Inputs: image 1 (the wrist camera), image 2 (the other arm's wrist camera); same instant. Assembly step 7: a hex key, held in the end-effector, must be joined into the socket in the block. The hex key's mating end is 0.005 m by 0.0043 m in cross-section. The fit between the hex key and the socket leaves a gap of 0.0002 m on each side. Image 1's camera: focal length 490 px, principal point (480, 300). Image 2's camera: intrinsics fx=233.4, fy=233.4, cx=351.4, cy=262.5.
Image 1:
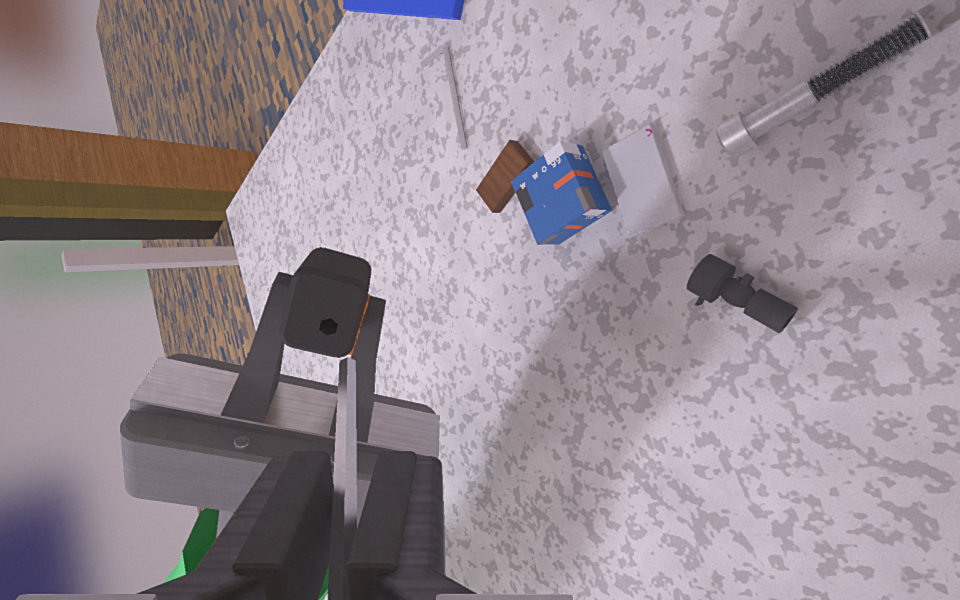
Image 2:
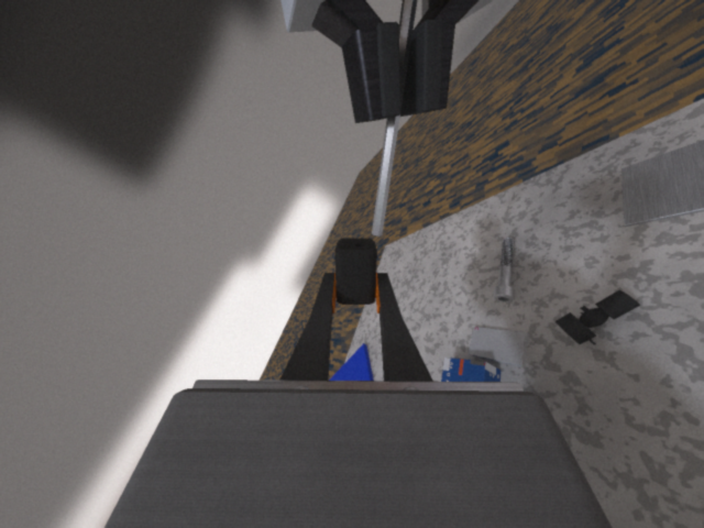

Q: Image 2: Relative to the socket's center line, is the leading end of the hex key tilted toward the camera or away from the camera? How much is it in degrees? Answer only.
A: Away, 5 degrees
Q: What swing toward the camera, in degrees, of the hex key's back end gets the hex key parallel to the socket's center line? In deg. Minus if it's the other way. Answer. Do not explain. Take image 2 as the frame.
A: -5
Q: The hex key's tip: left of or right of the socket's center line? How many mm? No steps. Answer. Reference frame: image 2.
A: Right, 8 mm
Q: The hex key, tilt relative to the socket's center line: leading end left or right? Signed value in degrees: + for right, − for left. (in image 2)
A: -6
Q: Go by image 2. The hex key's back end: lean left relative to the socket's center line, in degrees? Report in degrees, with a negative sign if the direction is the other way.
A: -6
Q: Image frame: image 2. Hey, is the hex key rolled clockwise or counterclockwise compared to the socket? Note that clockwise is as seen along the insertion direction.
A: Counterclockwise
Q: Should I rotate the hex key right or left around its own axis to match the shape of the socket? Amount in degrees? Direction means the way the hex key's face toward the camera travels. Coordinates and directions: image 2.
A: Left, 13 degrees
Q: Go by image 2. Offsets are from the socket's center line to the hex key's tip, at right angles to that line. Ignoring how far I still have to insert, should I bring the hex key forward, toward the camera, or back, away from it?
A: I should bring it back.
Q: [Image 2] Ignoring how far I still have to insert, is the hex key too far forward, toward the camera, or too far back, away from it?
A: It's too far forward.
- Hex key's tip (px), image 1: (347, 364)
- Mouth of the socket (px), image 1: (328, 326)
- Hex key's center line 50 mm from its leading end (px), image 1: (344, 500)
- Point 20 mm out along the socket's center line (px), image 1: (318, 354)
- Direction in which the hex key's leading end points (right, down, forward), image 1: [-0.23, -0.39, 0.89]
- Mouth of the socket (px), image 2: (360, 244)
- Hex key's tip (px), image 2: (376, 234)
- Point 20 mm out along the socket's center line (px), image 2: (360, 204)
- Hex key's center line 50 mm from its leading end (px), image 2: (394, 110)
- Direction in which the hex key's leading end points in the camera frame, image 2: [-0.09, 0.90, 0.44]
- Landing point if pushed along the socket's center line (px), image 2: (376, 248)
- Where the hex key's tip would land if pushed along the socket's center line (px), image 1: (349, 354)
